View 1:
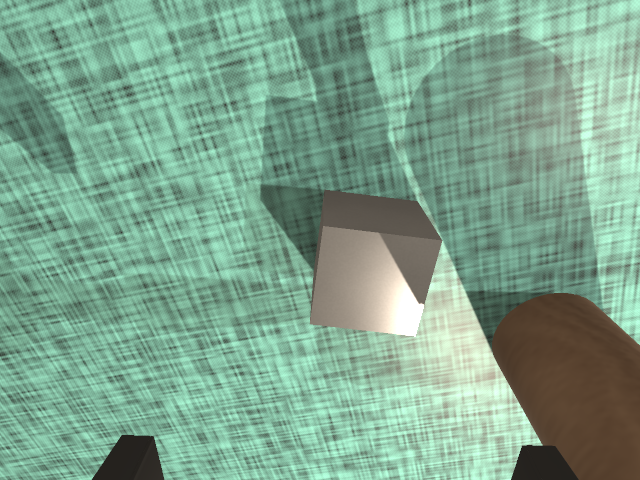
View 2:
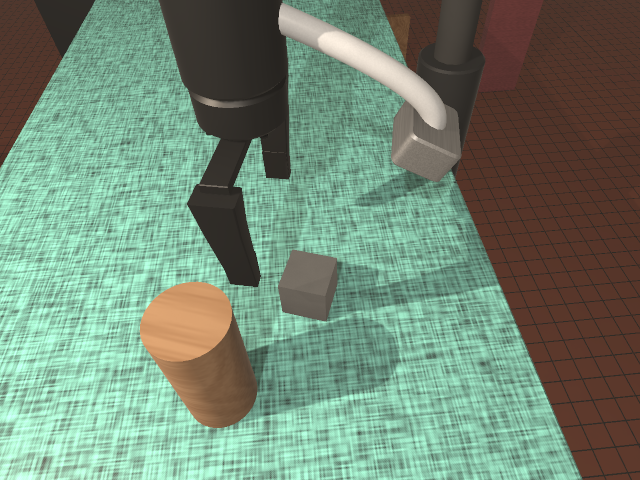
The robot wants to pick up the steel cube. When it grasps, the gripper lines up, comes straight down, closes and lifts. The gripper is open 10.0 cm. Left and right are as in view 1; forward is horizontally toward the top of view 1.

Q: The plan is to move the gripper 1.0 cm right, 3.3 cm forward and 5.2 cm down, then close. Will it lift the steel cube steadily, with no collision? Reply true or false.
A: true

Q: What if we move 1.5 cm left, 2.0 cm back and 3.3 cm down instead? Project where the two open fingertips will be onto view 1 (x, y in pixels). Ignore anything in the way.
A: (162, 413) and (424, 420)

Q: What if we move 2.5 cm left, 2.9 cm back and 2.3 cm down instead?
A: (131, 453) and (402, 460)

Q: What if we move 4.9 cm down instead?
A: (208, 345) and (460, 350)

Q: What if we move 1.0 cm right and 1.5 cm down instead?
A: (207, 417) and (524, 425)

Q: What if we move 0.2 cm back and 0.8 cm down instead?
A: (171, 439) and (501, 447)
